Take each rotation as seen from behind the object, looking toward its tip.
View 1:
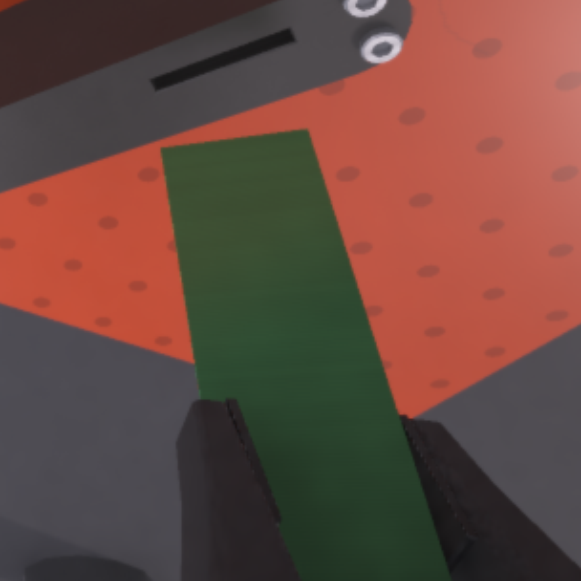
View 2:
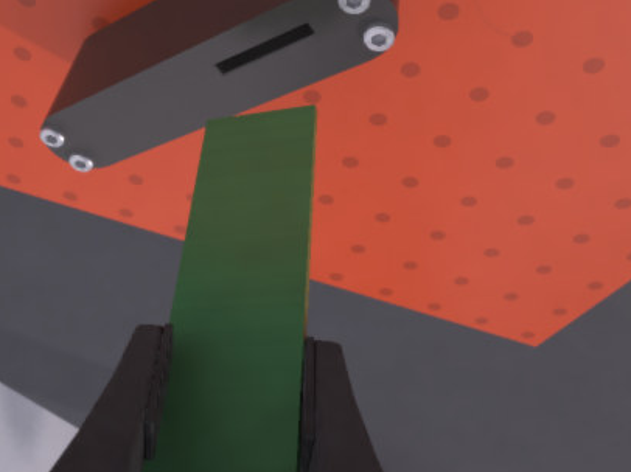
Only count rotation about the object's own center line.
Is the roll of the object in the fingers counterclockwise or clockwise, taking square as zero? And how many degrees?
20 degrees counterclockwise
